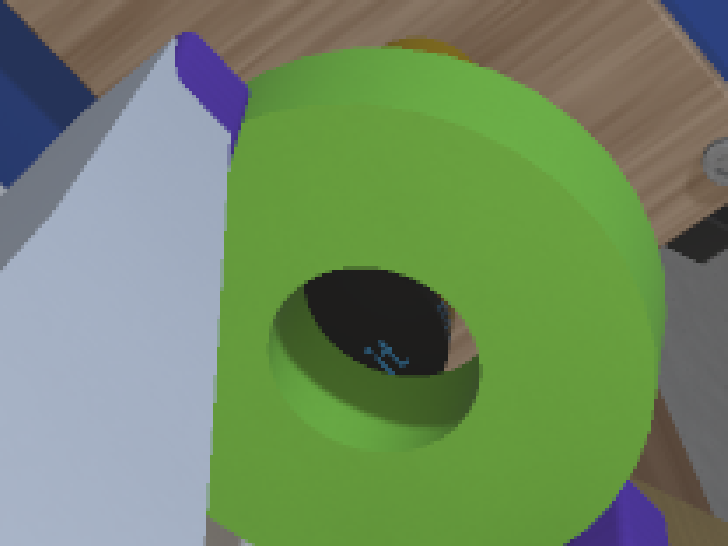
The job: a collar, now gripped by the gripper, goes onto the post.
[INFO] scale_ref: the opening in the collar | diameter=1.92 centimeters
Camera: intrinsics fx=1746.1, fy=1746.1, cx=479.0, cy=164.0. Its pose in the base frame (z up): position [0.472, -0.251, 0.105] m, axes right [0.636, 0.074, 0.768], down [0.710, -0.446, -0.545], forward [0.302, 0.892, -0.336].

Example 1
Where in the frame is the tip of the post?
(357, 344)

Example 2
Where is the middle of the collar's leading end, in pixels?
(402, 290)

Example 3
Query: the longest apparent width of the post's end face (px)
183

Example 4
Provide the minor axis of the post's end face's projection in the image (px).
153

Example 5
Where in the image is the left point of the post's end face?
(268, 323)

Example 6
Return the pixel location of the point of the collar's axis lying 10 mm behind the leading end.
(379, 346)

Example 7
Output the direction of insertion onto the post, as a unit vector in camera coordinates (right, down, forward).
[0.08, -0.44, 0.89]

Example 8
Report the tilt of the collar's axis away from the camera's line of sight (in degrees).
32

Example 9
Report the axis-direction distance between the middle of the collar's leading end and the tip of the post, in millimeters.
2

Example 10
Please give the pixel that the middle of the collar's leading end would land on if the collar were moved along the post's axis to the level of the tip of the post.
(404, 279)

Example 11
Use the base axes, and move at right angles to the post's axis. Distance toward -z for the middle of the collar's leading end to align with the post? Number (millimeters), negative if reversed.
9

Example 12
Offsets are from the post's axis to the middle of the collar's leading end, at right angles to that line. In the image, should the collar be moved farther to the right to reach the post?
No

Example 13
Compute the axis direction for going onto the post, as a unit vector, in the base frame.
[0.00, 1.00, 0.00]

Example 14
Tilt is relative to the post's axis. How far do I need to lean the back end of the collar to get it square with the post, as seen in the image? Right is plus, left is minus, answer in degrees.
5°

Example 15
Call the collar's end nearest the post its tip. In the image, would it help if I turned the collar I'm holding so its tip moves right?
No

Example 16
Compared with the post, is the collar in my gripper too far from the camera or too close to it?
It's too close to the camera.

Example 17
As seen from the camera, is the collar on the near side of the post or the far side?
near

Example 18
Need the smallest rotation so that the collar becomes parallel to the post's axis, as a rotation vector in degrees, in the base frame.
[-4, 0, 3]
